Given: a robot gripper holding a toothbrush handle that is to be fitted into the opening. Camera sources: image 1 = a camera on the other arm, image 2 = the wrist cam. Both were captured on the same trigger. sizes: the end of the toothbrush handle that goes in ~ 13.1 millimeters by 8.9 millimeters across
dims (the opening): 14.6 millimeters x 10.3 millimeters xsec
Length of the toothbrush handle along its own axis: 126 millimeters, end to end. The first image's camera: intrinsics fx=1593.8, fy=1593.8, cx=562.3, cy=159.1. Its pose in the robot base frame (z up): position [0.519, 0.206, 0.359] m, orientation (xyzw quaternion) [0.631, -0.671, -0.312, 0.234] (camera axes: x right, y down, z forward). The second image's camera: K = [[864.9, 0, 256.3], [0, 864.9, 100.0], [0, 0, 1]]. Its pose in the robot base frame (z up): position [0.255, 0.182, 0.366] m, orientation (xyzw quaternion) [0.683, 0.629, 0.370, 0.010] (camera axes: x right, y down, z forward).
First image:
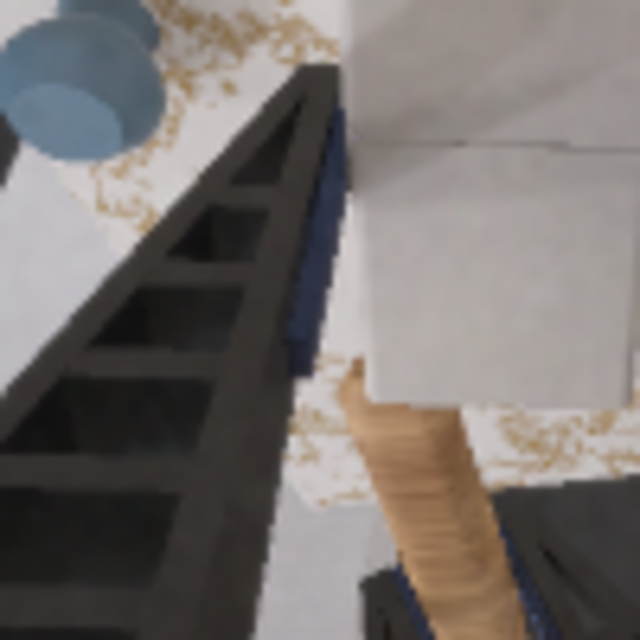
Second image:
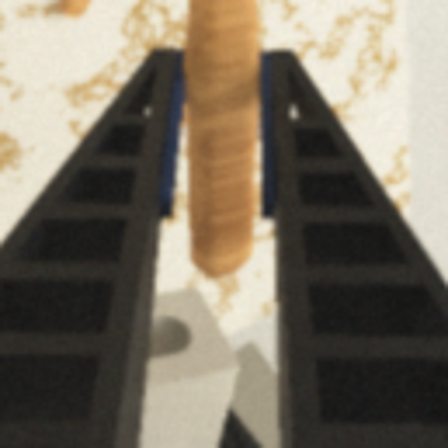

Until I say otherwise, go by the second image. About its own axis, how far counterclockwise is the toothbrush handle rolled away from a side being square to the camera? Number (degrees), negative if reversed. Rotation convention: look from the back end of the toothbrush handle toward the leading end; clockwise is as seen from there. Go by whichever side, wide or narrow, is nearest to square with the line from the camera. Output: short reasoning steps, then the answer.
Across its leading end, its midline runs from (203,272) to (238,261)
Square to the camera, that would run from (201,267) to (240,267)
So it's rolled about 23° counterclockwise
So: 23

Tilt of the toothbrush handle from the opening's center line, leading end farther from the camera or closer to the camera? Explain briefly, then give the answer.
If it were straight, the toothbrush handle would be seen about 49° from end-on
It's seen about 44° from end-on
Its back end leans 49 - 44 = 5° closer to the camera, so its leading end points farther from the camera
So: Farther

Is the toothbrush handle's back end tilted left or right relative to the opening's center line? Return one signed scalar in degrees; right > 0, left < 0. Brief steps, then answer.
Leading end at (221,267)
50 mm back along its center line: (222,60)
If it were straight, that would be at (272,53)
The difference has a component of 47.3 px left
At about 5.77 px/mm, that's 47.3 / 5.77 = 8.2 mm
Its back end leans asin(8.2 / 50) = 9° that way, so its leading end points right
So: -9

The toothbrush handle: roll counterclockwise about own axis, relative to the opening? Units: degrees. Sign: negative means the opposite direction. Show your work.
Across its leading end, its midline runs from (203,272) to (238,261)
Matched to the opening, that would run from (203,273) to (238,261)
So it's rolled about 1° clockwise
So: -1

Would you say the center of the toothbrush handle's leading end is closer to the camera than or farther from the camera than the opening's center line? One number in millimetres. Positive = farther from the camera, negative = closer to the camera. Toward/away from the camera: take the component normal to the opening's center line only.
10.2

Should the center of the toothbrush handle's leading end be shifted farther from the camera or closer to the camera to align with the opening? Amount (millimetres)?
10.2 mm closer

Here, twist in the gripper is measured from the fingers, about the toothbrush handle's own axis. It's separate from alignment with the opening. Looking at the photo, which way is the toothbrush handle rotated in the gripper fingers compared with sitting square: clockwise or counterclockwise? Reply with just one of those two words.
counterclockwise

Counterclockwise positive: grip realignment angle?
-24°

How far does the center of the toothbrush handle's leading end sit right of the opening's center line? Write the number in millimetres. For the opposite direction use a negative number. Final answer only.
9.7

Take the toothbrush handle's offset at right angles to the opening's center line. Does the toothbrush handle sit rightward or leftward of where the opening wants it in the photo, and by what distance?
Rightward, 9.7 mm
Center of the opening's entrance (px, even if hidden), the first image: (503,320)
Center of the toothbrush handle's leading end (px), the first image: (384,362)
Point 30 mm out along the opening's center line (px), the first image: (500,486)
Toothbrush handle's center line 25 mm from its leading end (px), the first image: (431,491)
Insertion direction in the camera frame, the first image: [0.04, -0.73, -0.68]
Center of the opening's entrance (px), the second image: (156,336)
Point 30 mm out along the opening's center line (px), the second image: (180,220)
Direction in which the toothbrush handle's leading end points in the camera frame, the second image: [-0.03, 0.82, 0.57]
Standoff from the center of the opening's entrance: 12.3 mm
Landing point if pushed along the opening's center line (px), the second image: (210,311)
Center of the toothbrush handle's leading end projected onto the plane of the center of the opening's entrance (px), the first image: (380,290)
